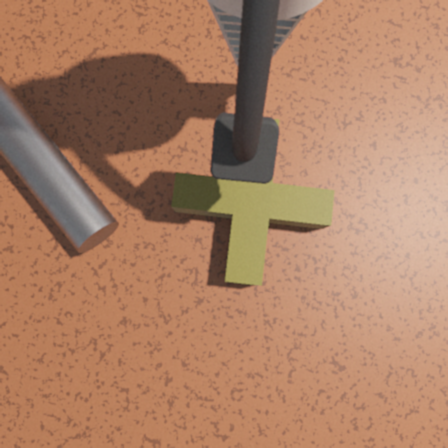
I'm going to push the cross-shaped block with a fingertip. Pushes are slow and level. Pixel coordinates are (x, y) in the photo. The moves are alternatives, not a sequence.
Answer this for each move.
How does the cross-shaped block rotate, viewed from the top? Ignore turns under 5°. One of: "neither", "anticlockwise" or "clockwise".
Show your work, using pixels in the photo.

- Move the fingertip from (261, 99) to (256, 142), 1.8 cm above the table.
Center of mass: (251, 201)
Looking along the push, its line passes 0.2 cm right of the center of mass.
That leaves almost no lever to turn it.
Answer: neither

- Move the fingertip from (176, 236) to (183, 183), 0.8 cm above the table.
Center of mass: (251, 201)
Looking along the push, its line passes 5.4 cm left of the center of mass.
Pushing on the left turns it clockwise.
Answer: clockwise
